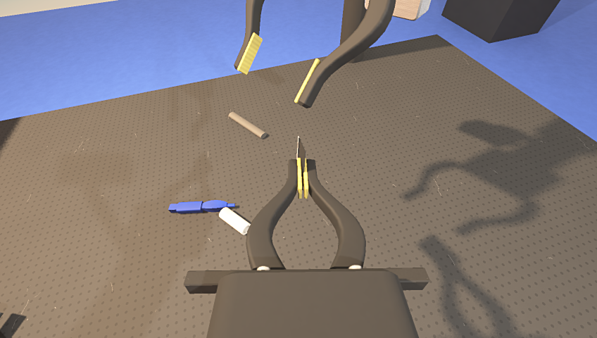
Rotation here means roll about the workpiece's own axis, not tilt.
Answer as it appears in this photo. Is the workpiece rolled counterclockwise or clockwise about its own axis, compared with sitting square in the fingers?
Clockwise

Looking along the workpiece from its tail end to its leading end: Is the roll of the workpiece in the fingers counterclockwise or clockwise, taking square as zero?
Clockwise

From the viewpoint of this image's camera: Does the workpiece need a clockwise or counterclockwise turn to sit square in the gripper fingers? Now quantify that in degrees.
2.7° counterclockwise
